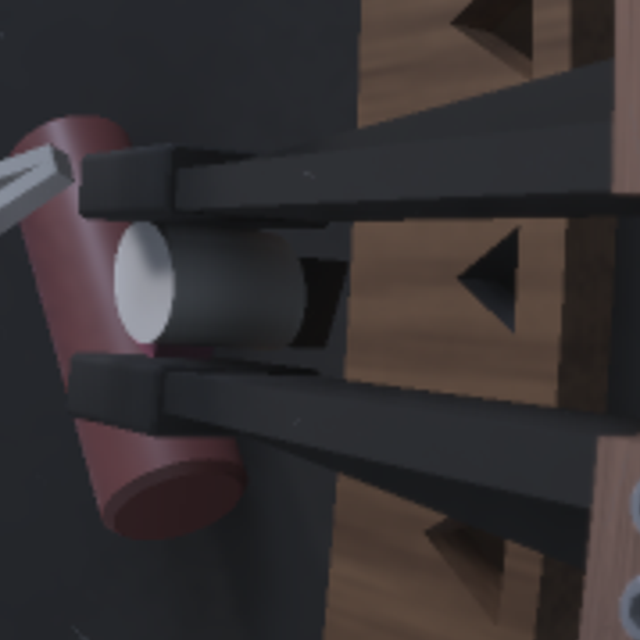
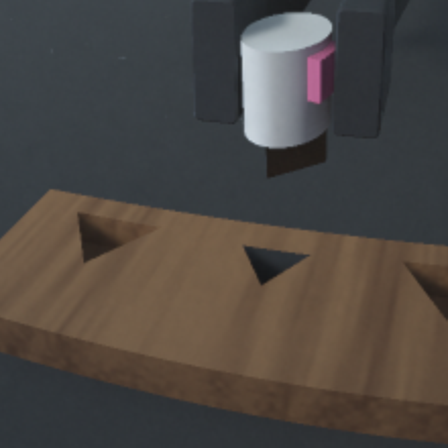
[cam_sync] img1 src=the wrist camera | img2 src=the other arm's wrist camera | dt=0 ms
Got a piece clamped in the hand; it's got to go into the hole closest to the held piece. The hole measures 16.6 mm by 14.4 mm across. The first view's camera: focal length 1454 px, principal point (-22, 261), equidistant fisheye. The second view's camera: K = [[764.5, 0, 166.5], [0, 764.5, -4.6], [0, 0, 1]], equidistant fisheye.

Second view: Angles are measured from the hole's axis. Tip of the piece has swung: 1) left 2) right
2

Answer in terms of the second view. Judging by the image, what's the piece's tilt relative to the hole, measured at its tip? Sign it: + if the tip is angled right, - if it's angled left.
2°

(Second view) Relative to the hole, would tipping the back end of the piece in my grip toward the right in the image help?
Yes

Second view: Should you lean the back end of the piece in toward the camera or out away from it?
away

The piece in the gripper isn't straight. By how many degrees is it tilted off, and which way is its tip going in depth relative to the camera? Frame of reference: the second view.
4°, tip away from the camera

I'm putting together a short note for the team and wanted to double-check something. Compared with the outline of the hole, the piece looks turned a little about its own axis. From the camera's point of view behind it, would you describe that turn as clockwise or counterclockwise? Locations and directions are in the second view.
Clockwise

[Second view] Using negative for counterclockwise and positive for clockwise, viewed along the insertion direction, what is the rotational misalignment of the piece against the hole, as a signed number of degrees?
+21°

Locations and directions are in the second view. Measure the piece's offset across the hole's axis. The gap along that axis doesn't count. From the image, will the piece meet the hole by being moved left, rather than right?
Yes

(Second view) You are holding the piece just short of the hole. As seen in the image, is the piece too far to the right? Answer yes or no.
Yes

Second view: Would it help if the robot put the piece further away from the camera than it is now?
Yes

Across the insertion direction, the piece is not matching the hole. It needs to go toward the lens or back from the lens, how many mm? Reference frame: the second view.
Back from the lens, 5 mm.
